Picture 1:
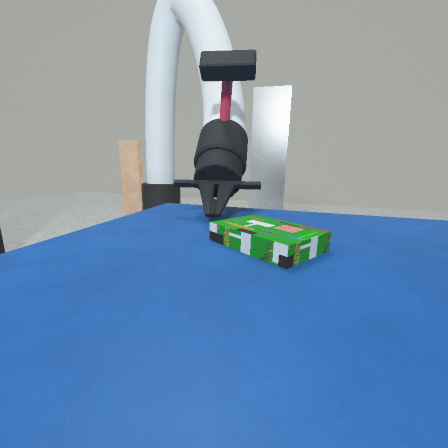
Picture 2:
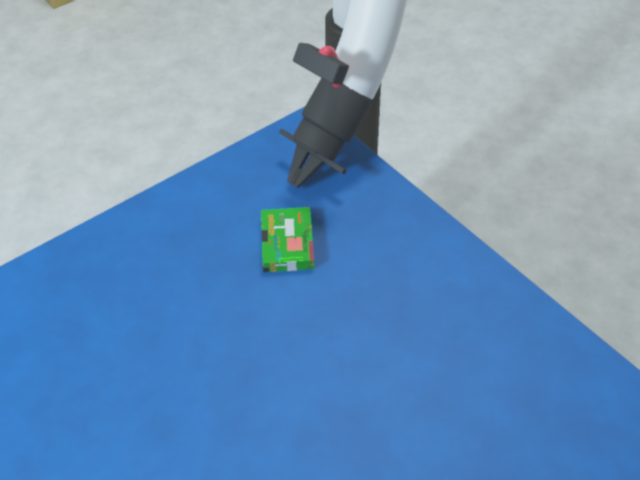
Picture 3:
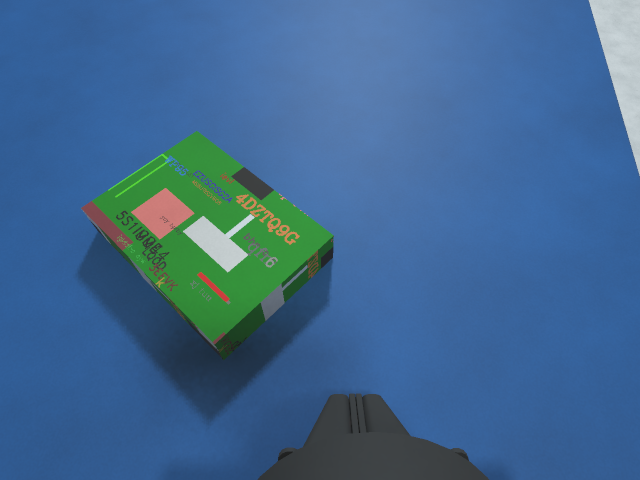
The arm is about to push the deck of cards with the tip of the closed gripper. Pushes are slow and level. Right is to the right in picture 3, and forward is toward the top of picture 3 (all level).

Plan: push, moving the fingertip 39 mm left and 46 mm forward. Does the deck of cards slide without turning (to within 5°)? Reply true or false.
true
